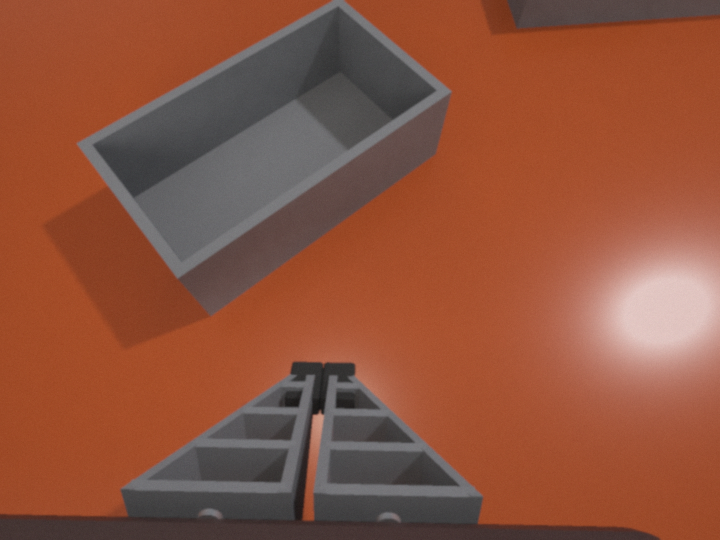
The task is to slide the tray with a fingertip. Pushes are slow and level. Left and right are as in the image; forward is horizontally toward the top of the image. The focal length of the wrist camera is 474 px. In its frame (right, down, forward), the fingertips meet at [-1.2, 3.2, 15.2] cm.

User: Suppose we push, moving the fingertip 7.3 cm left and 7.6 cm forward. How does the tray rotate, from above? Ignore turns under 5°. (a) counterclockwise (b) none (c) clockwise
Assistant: c
